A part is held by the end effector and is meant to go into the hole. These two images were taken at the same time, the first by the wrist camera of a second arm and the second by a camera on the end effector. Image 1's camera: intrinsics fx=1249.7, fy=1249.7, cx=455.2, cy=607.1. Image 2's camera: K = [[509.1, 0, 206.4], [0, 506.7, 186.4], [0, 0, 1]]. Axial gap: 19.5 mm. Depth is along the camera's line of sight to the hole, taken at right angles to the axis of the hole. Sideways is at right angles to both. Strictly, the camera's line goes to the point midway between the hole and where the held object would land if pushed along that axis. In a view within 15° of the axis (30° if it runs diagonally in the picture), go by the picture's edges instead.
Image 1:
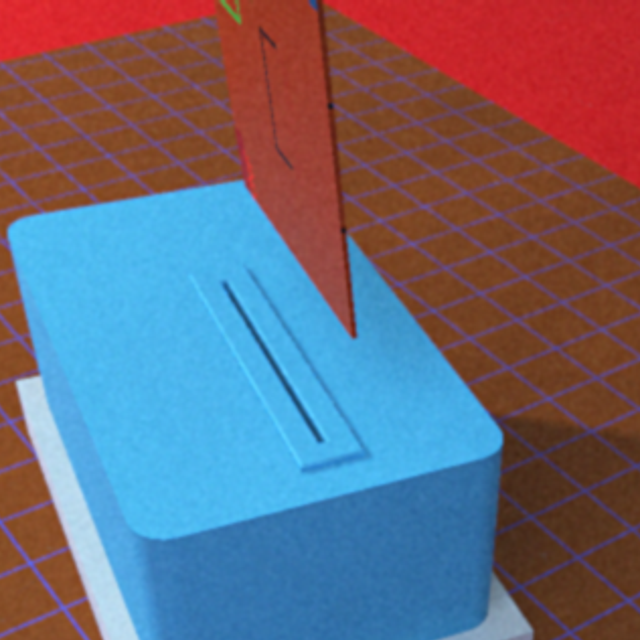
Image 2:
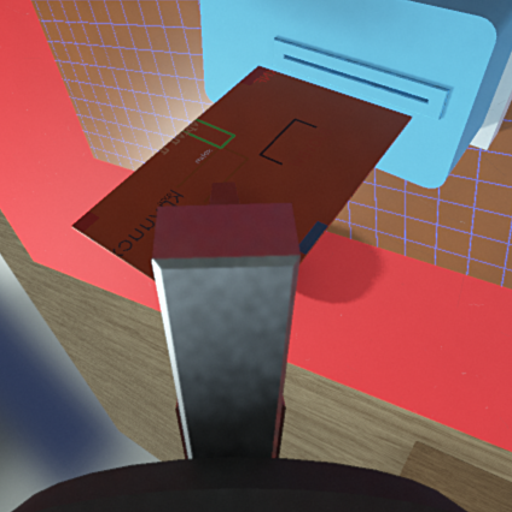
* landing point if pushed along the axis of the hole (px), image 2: (357, 64)
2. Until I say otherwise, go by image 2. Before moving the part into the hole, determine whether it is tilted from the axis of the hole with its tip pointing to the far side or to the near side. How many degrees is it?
4 deg to the near side
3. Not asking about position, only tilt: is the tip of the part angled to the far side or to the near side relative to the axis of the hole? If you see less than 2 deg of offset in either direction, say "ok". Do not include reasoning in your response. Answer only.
near side
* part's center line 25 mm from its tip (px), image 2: (287, 132)
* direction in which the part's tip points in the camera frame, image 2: [0.61, -0.61, 0.51]
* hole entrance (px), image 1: (269, 354)
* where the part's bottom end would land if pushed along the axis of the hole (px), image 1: (301, 353)
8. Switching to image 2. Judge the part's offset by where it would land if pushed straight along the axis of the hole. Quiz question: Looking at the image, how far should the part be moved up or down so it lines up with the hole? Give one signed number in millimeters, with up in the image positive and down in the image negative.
-1.6 mm
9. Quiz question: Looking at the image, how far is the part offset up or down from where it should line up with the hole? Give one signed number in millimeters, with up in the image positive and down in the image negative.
+1.6 mm
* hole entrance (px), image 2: (350, 77)
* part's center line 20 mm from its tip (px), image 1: (281, 144)
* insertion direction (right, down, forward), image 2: [0.62, -0.55, 0.56]
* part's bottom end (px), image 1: (296, 256)
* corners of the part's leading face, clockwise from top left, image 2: (262, 66), (408, 114), (407, 116), (262, 68)
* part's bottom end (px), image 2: (329, 89)
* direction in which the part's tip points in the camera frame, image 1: [0.03, 0.68, 0.73]
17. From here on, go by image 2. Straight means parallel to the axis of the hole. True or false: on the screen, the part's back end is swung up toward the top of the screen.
False
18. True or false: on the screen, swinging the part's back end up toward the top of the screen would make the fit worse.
False
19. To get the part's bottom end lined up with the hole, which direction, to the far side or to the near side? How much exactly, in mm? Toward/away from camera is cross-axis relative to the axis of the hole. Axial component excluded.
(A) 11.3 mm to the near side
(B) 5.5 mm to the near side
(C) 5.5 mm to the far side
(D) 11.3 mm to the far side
C
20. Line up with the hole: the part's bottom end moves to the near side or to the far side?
far side
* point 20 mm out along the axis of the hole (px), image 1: (262, 254)
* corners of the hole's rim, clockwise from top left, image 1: (222, 284), (229, 282), (324, 436), (317, 438)
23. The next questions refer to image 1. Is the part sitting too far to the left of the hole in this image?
No
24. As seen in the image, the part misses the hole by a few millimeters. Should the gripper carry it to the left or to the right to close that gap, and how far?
To the left, 5.8 mm
